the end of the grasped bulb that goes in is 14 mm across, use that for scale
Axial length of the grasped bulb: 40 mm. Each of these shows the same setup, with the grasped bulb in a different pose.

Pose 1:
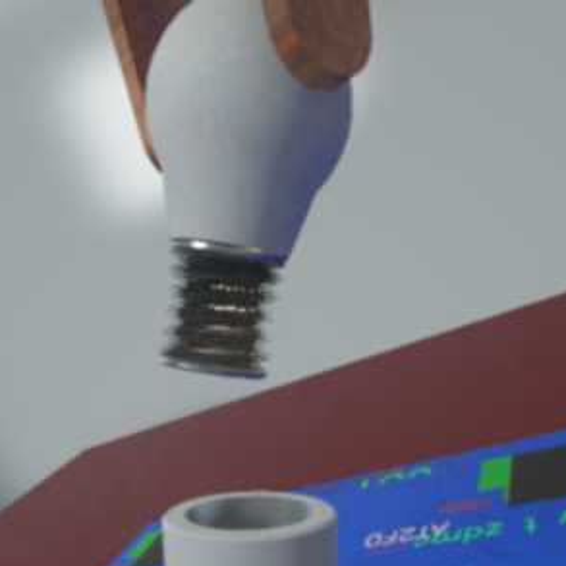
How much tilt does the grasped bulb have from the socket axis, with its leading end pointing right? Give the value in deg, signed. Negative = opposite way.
-11
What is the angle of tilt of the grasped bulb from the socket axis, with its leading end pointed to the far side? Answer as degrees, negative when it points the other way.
+3

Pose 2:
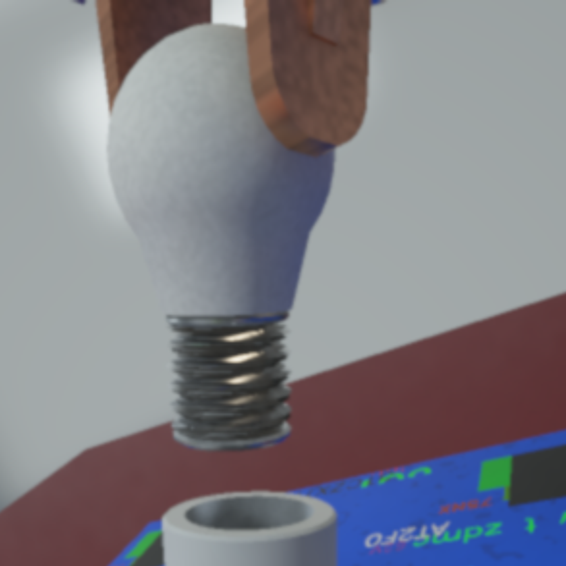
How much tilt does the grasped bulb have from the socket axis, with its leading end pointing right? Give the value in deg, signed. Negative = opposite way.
0
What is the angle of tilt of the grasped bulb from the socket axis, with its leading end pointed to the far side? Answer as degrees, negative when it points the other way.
+7

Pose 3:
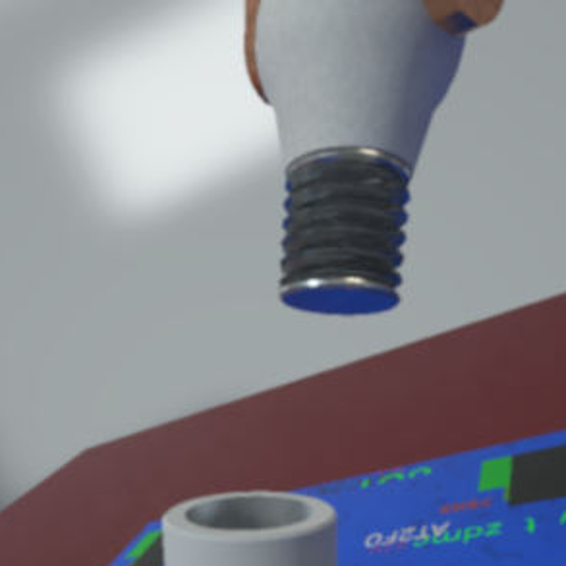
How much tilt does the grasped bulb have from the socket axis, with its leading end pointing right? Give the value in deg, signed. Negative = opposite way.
-5
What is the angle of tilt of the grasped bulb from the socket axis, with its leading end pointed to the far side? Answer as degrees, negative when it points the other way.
-9

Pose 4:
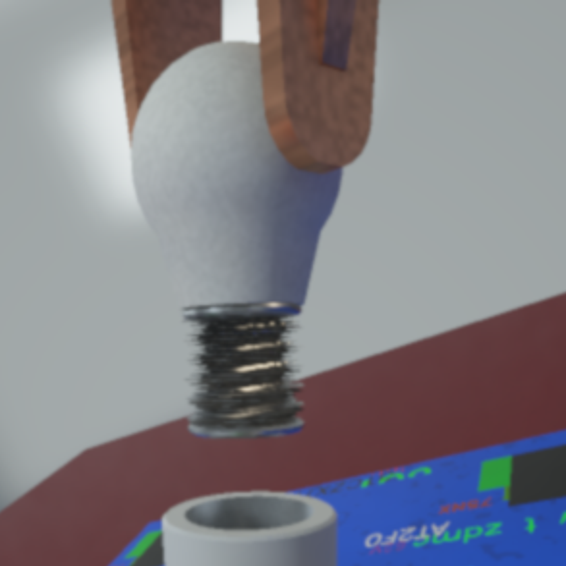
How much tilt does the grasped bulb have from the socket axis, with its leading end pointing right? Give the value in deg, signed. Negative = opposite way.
0
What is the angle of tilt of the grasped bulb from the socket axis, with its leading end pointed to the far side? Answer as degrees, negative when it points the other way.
0

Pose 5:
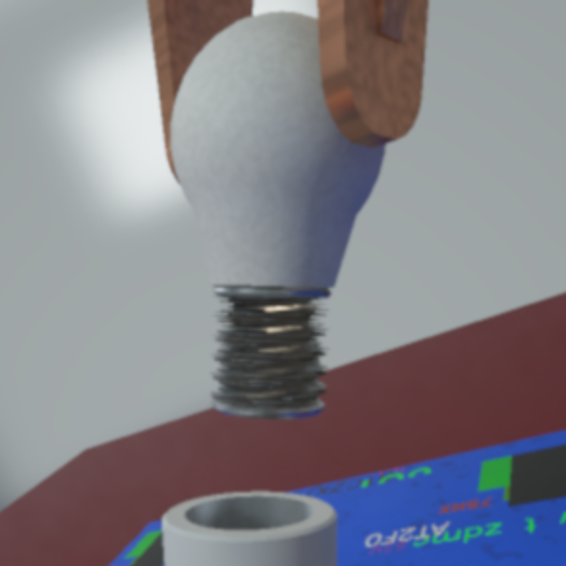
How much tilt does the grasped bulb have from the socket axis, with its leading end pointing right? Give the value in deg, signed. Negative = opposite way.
-4
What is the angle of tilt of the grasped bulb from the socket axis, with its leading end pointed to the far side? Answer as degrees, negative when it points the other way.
+5

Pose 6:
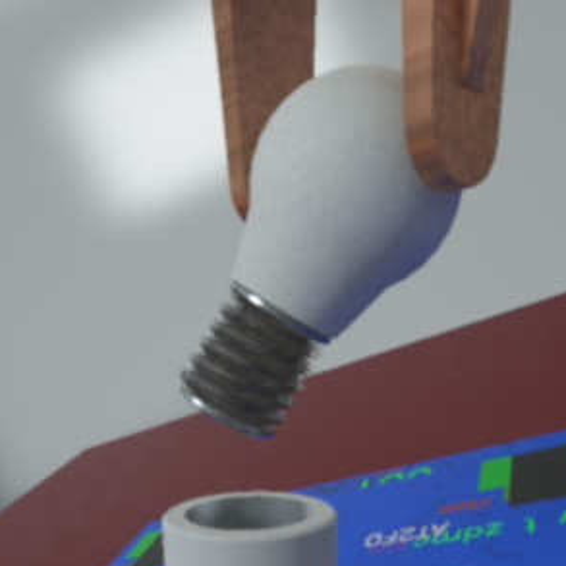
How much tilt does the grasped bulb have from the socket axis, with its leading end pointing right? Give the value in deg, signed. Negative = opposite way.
-32
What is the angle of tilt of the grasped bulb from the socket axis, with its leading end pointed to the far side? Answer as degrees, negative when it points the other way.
+9

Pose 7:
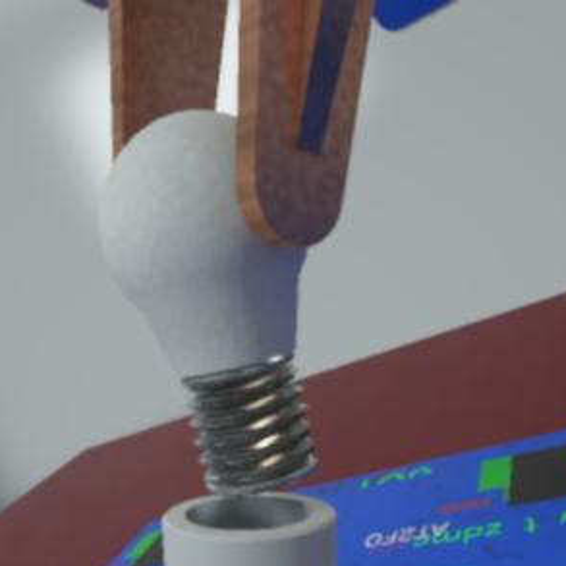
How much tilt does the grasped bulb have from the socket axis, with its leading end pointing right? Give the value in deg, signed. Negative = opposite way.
+11
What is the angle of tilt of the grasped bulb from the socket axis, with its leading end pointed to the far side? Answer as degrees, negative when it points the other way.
+3

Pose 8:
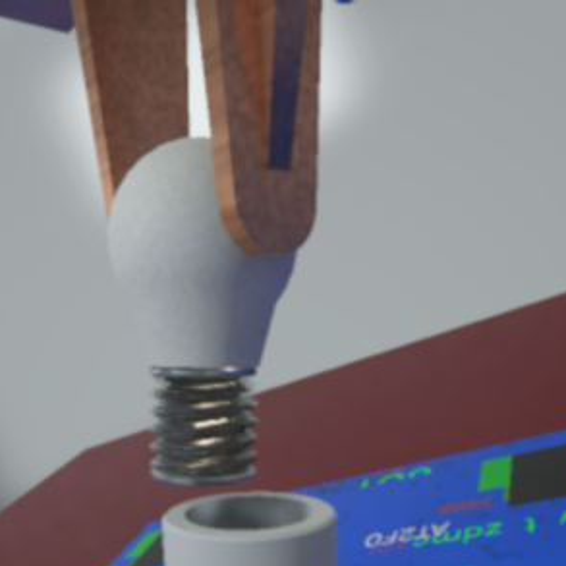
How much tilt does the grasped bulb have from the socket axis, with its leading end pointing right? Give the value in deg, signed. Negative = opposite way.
-3
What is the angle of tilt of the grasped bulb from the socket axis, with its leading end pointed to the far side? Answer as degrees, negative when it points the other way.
0
